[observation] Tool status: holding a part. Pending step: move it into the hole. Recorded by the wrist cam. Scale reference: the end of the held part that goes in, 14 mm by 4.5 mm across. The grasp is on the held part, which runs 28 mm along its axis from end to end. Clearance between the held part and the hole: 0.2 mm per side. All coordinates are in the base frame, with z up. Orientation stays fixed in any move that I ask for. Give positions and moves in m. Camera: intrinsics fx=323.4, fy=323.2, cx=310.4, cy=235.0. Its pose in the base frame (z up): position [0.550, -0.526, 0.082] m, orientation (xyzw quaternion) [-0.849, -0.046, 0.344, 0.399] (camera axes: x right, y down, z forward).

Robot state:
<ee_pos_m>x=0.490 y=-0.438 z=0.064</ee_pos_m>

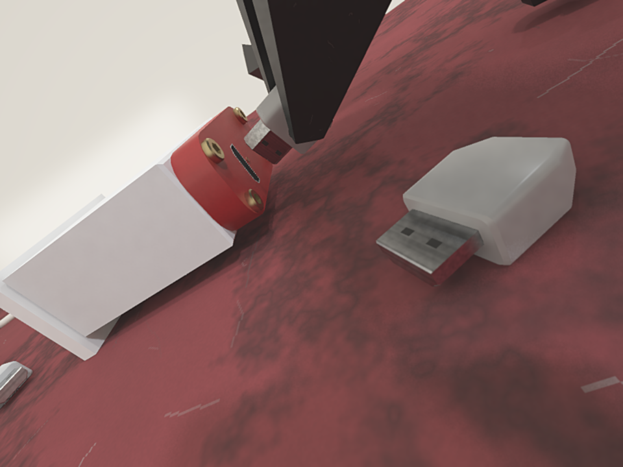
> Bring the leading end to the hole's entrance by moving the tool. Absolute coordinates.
x=0.484 y=-0.441 z=0.064
